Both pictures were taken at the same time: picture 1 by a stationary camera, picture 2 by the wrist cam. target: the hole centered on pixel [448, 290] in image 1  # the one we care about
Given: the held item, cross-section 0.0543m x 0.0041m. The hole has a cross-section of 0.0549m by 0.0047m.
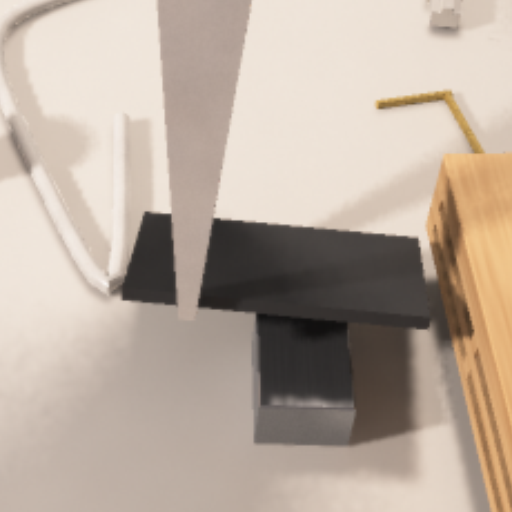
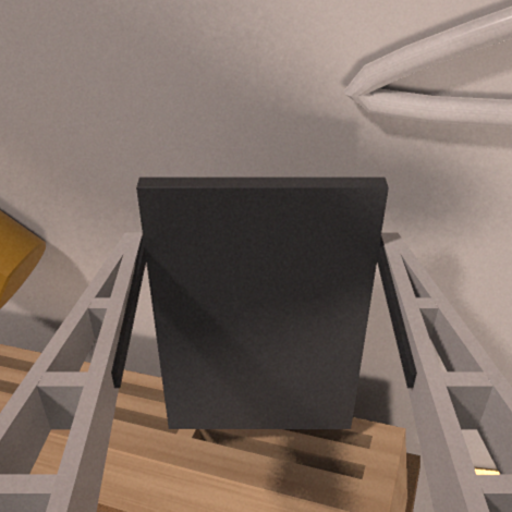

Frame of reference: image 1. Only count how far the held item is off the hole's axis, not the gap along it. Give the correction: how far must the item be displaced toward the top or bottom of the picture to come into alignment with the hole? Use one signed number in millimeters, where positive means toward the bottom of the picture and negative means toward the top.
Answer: +3 mm

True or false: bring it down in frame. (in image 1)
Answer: True

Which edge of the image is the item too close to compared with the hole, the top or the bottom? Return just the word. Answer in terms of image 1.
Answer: top

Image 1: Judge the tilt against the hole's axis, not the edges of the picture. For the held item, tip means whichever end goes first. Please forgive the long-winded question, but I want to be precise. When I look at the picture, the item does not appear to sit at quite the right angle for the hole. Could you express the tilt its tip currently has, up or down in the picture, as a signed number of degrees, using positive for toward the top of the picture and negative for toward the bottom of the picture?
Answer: -6°

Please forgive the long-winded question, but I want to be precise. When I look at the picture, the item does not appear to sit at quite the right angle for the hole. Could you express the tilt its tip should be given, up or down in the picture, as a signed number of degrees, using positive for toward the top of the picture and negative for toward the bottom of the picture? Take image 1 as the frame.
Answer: +6°

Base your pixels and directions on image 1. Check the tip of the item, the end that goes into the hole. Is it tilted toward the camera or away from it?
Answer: Toward the camera

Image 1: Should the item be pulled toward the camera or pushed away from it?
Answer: pushed

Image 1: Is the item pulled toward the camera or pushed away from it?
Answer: pulled
